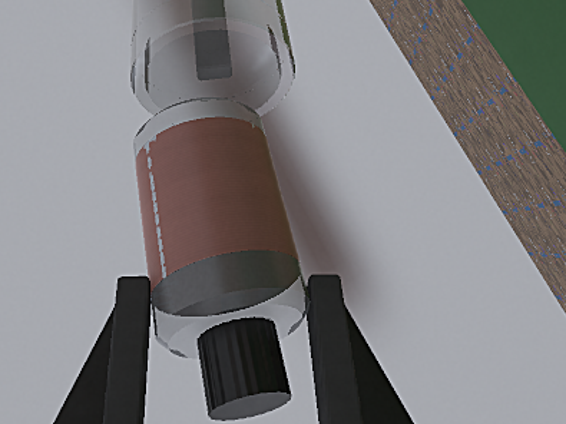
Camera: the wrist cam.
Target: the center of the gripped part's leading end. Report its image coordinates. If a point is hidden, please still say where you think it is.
(197,131)
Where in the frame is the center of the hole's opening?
(213,79)
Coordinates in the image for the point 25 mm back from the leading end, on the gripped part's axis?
(217,237)
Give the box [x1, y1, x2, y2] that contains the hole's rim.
[144, 29, 281, 122]
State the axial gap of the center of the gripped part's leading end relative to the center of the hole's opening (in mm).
6.3
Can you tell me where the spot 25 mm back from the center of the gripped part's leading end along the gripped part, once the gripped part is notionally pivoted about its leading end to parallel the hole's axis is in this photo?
(204,234)
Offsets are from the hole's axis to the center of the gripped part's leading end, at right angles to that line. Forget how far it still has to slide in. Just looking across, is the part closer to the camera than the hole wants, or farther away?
farther away
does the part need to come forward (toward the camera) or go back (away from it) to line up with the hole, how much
forward, 9.6 mm
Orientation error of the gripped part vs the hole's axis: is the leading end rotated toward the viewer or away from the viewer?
toward
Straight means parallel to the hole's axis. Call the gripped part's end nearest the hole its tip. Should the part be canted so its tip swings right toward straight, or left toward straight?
Right
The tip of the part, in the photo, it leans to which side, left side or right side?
left
